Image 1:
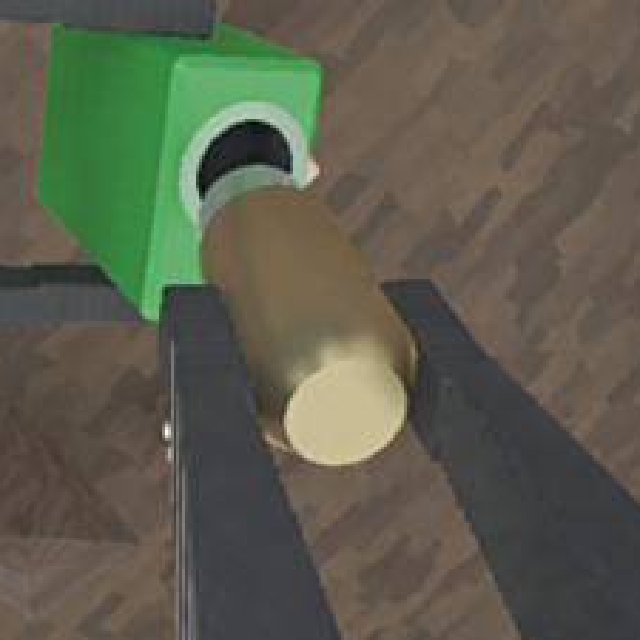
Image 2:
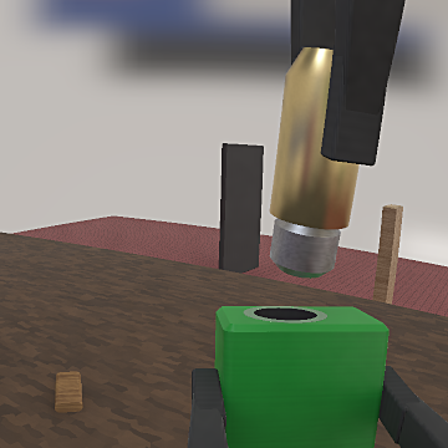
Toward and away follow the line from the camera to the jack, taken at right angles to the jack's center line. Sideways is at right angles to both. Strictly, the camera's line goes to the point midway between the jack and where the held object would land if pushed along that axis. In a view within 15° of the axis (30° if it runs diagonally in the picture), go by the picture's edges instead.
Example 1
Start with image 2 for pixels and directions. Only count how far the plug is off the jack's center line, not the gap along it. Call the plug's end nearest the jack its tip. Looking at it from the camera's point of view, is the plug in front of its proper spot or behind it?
front

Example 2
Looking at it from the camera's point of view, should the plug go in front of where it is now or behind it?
behind

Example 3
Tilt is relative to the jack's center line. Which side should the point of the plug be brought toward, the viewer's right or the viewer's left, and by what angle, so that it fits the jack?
The viewer's right, 7°

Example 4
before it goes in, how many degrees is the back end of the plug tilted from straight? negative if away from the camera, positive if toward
+15°

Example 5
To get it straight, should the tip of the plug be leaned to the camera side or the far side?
Lean it 15° to the camera side.

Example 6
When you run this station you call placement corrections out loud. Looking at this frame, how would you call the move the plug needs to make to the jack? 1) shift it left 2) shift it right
1

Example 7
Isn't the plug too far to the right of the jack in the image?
Yes
